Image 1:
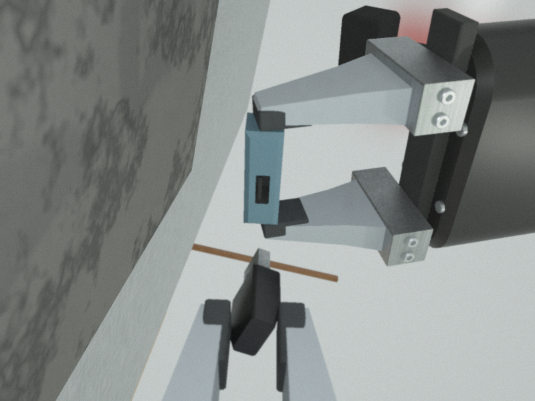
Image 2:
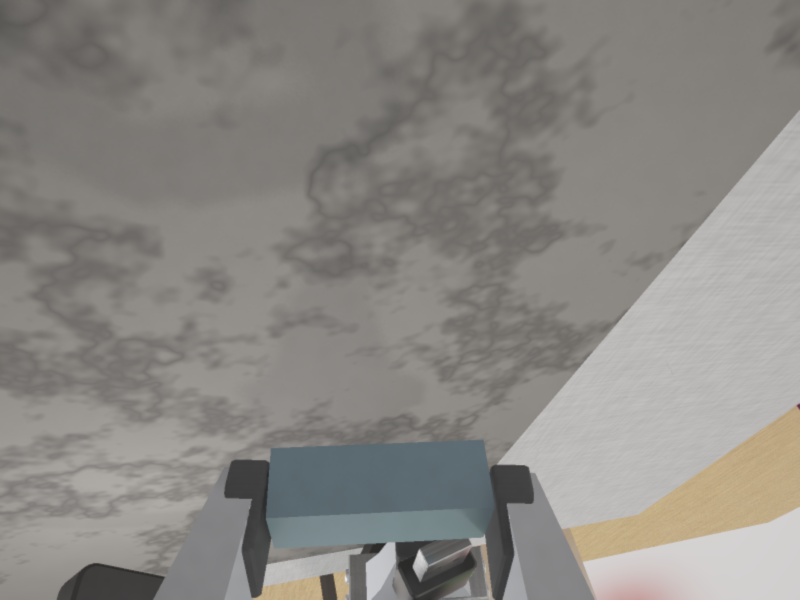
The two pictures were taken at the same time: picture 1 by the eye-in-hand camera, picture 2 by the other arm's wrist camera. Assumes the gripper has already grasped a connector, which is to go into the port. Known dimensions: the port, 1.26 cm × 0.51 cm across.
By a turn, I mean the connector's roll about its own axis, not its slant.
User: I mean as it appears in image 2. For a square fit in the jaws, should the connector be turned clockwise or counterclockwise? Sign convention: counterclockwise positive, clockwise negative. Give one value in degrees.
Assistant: -22.2
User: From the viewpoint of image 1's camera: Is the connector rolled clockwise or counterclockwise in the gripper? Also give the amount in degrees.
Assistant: 22.2° clockwise
